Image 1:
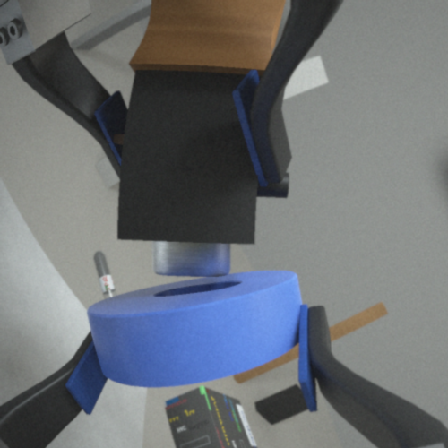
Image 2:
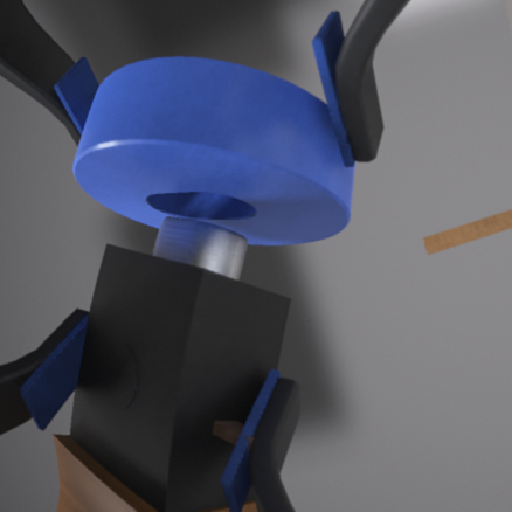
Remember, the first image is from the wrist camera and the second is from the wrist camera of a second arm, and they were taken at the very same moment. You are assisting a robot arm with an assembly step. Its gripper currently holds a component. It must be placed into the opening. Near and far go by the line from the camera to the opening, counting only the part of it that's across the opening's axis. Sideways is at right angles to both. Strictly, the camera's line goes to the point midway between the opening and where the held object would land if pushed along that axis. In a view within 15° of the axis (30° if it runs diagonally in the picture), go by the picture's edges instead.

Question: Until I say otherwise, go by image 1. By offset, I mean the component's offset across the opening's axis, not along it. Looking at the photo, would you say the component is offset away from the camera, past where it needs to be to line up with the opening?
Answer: Yes
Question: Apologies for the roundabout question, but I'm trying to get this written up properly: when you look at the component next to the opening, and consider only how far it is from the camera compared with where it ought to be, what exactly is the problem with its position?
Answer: It's too far from the camera
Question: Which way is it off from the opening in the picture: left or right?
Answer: Left
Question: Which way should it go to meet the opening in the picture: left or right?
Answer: Right
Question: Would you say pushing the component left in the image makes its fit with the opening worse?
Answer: Yes
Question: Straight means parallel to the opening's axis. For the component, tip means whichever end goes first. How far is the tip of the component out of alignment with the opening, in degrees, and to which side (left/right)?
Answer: 9.0 degrees, left
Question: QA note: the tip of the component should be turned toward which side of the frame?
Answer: Right
